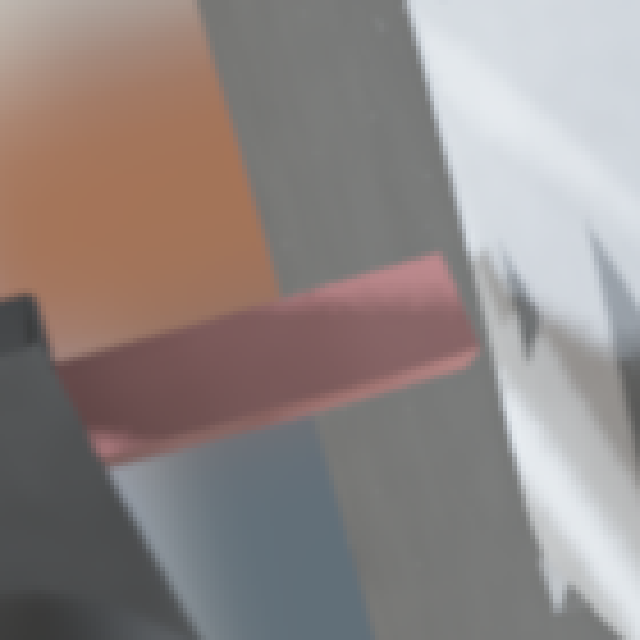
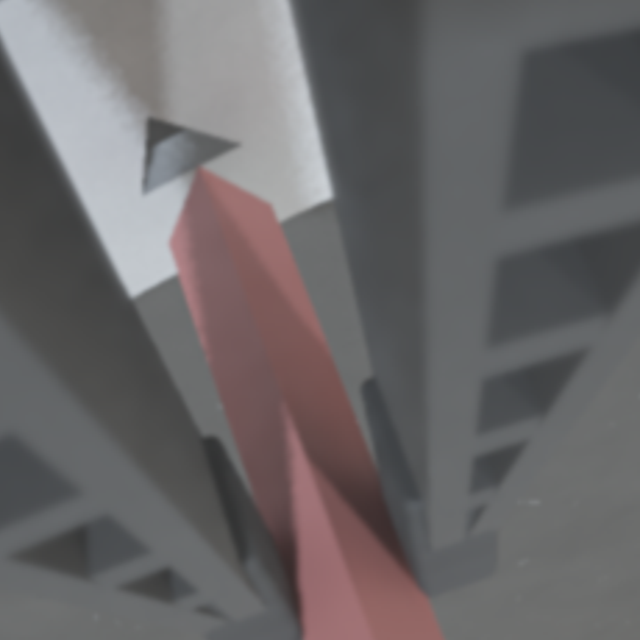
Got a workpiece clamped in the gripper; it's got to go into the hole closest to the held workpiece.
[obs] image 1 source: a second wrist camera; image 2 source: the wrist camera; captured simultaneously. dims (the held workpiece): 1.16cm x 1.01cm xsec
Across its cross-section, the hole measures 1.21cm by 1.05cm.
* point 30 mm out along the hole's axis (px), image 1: (191, 396)
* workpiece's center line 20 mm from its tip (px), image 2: (266, 352)
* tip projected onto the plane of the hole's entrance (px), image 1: (511, 308)
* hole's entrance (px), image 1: (522, 307)
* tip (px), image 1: (462, 322)
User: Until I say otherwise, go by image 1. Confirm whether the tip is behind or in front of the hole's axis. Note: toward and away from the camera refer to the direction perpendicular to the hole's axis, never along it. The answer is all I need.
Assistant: behind
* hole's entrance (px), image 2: (177, 153)
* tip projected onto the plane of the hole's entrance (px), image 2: (202, 173)
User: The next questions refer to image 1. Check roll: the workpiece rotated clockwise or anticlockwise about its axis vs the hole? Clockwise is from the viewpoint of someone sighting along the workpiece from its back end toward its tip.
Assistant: clockwise
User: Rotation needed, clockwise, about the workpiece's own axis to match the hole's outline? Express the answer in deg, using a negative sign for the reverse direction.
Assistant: -12
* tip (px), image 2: (212, 204)
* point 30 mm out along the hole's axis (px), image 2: (250, 382)
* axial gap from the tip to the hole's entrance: 5 mm
